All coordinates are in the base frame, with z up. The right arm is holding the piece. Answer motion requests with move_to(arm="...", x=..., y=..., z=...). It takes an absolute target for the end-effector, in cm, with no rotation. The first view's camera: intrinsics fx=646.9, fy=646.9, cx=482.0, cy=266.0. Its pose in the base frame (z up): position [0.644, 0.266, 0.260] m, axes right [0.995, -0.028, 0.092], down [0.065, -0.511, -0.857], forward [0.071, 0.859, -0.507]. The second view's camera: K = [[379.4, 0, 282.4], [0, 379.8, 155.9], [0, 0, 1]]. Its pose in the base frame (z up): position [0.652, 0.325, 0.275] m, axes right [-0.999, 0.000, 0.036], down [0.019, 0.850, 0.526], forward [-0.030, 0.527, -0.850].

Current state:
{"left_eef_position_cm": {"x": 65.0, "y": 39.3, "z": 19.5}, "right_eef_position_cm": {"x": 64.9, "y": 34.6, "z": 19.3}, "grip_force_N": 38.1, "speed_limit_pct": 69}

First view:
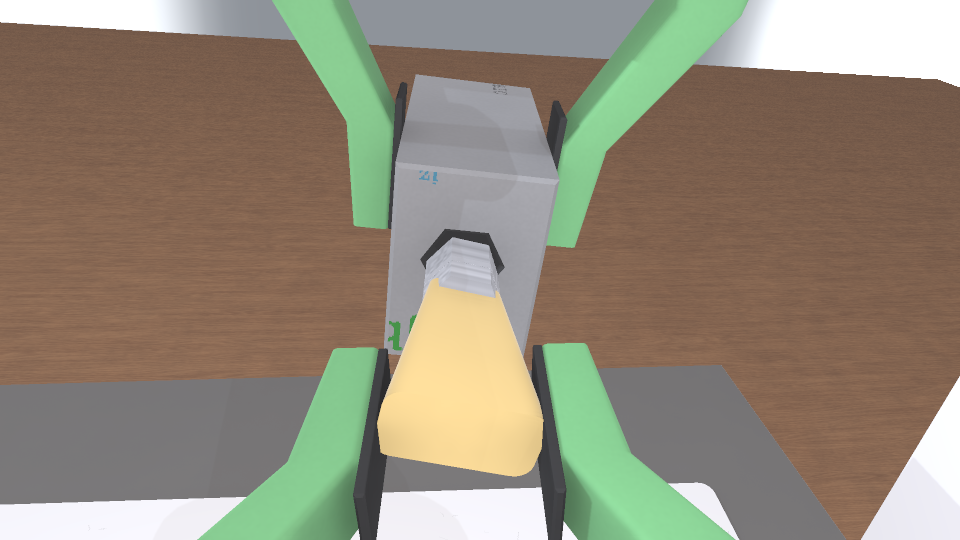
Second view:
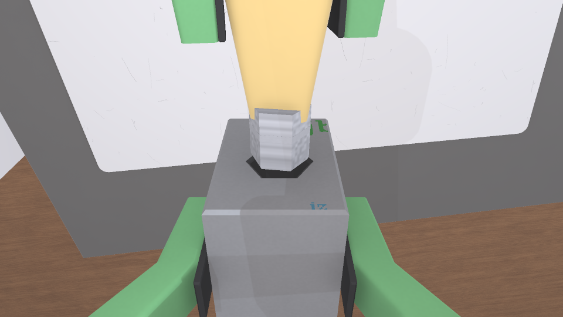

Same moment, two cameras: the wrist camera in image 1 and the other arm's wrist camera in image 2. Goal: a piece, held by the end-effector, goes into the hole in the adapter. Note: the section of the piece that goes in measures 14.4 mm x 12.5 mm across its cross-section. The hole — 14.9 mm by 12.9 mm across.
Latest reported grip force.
38.1 N

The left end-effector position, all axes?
{"x": 65.0, "y": 39.3, "z": 19.5}

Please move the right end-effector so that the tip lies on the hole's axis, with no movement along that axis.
move_to(arm="right", x=64.9, y=34.6, z=19.3)

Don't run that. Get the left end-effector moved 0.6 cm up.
move_to(arm="left", x=65.0, y=39.3, z=20.1)
